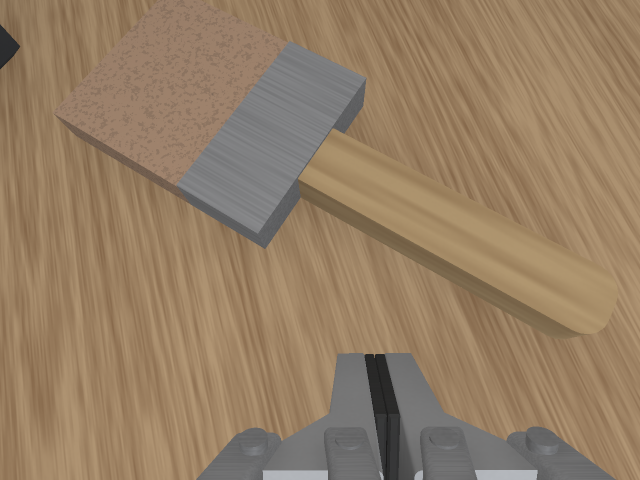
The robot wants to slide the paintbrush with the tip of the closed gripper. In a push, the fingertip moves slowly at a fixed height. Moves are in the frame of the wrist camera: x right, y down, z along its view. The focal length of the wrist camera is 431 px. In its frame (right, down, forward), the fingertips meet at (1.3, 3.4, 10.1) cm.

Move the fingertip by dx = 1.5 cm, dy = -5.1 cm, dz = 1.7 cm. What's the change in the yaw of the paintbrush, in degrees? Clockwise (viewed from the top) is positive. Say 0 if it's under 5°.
-21
